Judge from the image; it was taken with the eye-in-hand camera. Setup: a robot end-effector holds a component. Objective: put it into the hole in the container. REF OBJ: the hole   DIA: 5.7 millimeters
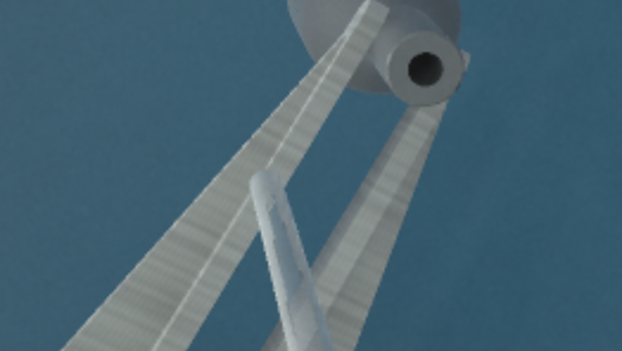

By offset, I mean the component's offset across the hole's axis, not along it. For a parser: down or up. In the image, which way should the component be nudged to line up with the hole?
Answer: up
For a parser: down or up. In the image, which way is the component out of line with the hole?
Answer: down
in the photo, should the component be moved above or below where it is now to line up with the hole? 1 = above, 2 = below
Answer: 1
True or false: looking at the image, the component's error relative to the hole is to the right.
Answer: False
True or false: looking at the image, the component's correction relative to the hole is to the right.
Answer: True
